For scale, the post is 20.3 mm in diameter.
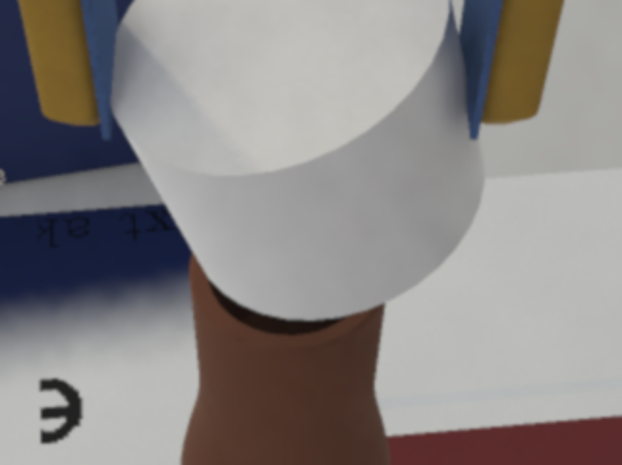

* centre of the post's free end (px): (289, 267)
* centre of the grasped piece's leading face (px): (333, 193)
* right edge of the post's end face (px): (385, 271)
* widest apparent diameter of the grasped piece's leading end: 304 px
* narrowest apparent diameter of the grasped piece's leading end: 230 px
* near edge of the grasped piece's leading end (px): (331, 320)
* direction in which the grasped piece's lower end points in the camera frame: [0.28, 0.43, 0.86]
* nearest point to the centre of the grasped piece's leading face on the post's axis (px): (291, 155)
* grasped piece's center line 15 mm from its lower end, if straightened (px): (342, 62)
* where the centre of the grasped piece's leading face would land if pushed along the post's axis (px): (326, 302)

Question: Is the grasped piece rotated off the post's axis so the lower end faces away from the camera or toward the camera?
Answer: away

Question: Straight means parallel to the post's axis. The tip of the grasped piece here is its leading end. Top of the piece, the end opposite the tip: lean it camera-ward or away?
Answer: Away

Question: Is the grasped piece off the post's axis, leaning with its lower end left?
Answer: no

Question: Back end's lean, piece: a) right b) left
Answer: b

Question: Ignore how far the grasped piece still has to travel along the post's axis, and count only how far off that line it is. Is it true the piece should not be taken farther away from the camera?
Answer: No
